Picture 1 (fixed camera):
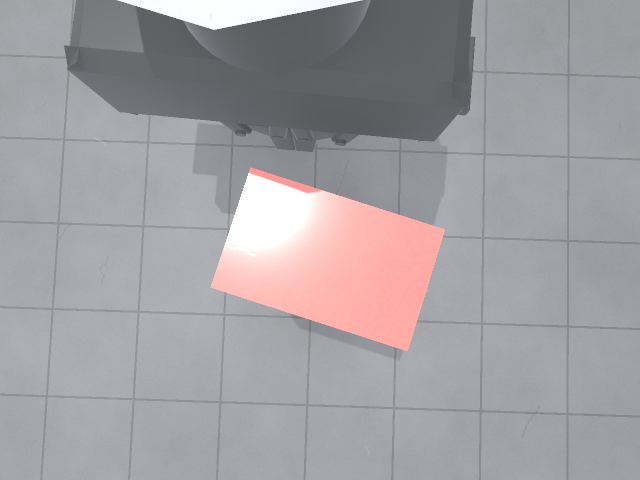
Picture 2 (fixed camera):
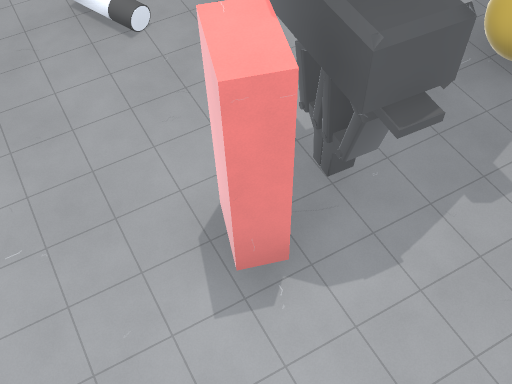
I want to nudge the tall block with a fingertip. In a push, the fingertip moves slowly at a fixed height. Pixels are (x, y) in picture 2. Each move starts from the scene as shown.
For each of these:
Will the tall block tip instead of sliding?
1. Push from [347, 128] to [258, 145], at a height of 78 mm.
Yes.
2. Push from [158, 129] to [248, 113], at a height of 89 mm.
Yes.
